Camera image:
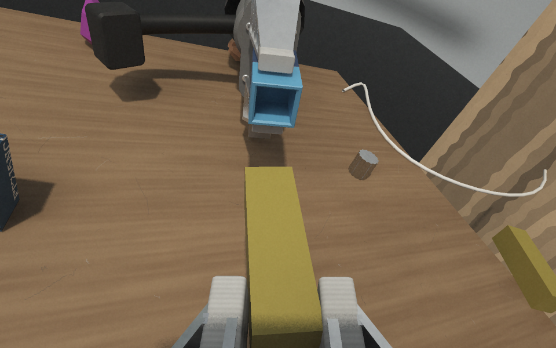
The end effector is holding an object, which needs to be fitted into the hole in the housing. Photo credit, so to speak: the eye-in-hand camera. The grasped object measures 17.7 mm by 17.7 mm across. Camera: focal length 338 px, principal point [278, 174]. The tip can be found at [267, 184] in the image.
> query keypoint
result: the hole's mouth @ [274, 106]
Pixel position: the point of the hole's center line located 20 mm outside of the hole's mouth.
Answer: [275, 129]
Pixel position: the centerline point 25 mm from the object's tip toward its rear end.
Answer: [273, 235]
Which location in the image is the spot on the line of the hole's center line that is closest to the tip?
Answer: [279, 185]
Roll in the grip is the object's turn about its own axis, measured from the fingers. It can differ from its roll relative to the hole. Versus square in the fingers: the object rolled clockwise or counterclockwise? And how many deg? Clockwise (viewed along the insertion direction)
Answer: 5° clockwise
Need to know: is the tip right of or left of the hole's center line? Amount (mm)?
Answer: 4.8 mm left
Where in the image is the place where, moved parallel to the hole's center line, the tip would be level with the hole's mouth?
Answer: [265, 105]
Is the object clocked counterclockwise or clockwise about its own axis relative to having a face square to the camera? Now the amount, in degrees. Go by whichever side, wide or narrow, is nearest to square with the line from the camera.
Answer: 8° clockwise
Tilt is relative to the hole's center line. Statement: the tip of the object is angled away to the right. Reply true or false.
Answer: false
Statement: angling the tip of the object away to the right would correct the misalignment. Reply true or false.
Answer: true
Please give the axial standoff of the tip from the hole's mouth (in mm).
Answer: 56.3
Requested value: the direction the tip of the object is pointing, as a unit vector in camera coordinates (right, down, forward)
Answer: [-0.10, -0.66, 0.75]
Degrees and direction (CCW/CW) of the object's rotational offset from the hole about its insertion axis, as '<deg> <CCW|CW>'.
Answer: 3 CCW
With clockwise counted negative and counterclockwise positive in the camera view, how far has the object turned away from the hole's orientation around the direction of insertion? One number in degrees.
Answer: +3°
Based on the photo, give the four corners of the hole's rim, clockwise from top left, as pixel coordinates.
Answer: [257, 87], [296, 91], [290, 124], [253, 120]
